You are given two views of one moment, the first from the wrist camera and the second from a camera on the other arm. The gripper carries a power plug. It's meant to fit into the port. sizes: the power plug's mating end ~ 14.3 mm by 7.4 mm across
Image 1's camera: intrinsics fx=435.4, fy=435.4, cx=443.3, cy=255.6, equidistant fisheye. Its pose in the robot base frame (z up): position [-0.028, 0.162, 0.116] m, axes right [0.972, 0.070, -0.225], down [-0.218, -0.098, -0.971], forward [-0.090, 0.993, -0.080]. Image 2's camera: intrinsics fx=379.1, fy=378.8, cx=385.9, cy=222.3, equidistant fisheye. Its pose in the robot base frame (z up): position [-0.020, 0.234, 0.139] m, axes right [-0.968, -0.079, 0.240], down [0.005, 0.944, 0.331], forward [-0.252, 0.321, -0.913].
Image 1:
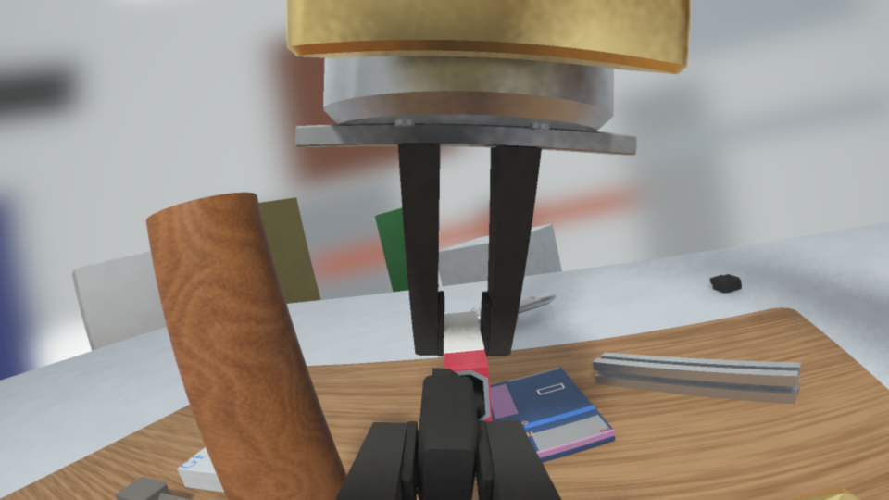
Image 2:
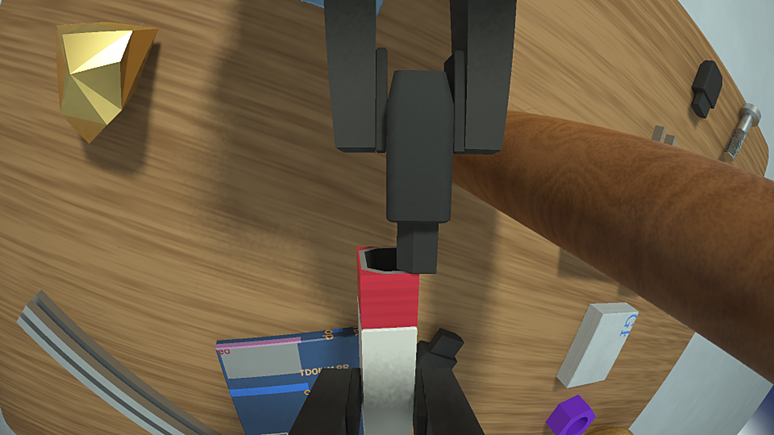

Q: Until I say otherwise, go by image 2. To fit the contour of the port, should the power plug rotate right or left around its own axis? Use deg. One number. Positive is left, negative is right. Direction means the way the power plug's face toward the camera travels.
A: -8

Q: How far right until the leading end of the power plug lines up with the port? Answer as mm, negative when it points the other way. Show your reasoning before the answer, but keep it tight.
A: Leading end at [414, 261], port at [384, 258]
Gap along the axis ≈ 0.2 mm
Pushed straight in, it lands at [414, 262]
Its miss has a component of 30.0 px right
Scale that way ≈ 4.85 px/mm
Offset = 30.0 / 4.85 = 6.2 mm
=> -6.2

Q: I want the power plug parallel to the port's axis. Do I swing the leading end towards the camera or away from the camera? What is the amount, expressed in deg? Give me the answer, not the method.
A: towards, 1 degree

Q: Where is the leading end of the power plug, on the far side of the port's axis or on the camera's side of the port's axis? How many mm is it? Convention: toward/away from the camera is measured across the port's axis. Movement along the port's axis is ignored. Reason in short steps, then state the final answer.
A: Image 2: leading end at [414, 261], port at [384, 258]
Image 1: leading end at [445, 392], port at [469, 399]
Let g be the gap along the axis, d the offset away from image 2's camera, and s the offset to the right in image 2
s ≈ 6.2 mm
In image 2 it looks -0.5 mm out along the axis: 0.95 g + 0.33 d - 0.01 s = -0.5
In image 1 it looks -2.4 mm out along the axis: 0.5 g + 0.85 d - 0.15 s = -2.4
Solving: g = 0.2 mm, d = -1.8 mm
=> camera's side, 1.8 mm
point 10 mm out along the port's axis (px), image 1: [471, 419]
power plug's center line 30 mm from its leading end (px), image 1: [446, 463]
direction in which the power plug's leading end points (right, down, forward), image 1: [0.00, -0.18, 0.98]
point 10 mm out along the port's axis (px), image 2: [385, 212]
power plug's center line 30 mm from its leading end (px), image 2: [417, 110]
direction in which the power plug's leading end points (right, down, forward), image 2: [0.00, 0.97, 0.24]
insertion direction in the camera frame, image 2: [0.00, 0.97, 0.23]
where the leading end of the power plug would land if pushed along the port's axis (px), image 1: [445, 392]
